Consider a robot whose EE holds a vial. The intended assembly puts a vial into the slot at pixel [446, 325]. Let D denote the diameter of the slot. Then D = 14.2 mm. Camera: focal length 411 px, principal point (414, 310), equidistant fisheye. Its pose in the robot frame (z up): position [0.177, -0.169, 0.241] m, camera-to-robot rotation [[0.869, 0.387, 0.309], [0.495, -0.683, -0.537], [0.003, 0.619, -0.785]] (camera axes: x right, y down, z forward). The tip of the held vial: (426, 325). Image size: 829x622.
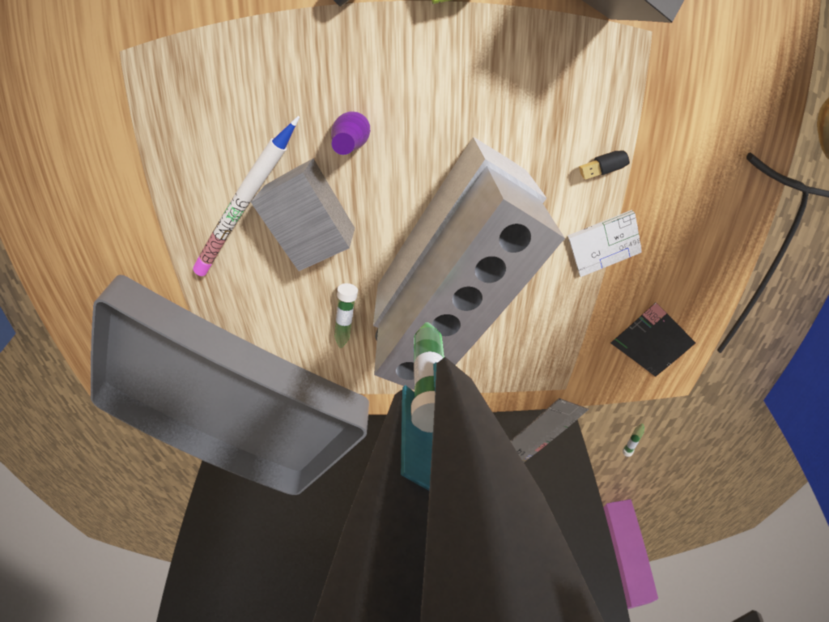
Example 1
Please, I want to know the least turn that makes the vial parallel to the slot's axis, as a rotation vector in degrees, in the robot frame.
[6, 3, 0]
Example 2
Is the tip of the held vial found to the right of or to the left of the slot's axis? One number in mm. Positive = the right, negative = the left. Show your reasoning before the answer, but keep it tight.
Leading end at (426, 325), slot at (446, 325)
Gap along the axis ≈ 14.4 mm
Pushed straight in, it lands at (426, 305)
Its miss has a component of 18.6 px to the left
Scale that way ≈ 2.09 px/mm
Offset = 18.6 / 2.09 = 8.9 mm
So: -8.9
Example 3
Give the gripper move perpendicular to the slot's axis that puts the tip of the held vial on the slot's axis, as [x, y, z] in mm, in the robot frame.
[14.9, -5.9, 0.0]
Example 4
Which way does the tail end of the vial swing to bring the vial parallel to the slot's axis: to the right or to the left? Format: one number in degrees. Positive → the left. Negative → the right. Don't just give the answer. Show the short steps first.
Leading end at (426, 325)
50 mm back along its center line: (431, 404)
If it were straight, that would be at (430, 416)
The difference has a component of 2.6 px to the right
At about 2.88 px/mm, that's 2.6 / 2.88 = 0.9 mm
Its tail end leans asin(0.9 / 50) = 1° that way, so its leading end points to the left
So: 1
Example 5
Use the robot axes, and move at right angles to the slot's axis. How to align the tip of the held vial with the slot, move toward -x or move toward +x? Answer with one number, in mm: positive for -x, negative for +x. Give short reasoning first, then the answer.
Move to the right ≈ 8.9 mm, along [0.82, 0.57, 0.00]
Move away from the viewer ≈ 13.3 mm, along [0.57, -0.82, 0.00]
x: 8.9 × 0.82 + 13.3 × 0.57 = 14.9 mm
So: -14.9
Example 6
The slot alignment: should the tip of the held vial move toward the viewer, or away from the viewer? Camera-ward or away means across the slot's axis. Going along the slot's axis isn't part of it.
Away
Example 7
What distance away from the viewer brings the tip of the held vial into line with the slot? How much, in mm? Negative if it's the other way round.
13.3
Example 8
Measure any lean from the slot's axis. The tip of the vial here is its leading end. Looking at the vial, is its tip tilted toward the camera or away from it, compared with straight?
away
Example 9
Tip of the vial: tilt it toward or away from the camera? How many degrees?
Toward, 7°
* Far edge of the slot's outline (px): (446, 336)
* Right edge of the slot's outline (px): (460, 324)
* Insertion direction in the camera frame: [0.00, -0.62, 0.79]
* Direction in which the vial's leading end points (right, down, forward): [-0.01, -0.52, 0.86]
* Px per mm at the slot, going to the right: 2.0
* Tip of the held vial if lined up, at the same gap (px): (448, 345)
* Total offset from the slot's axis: 16.0 mm
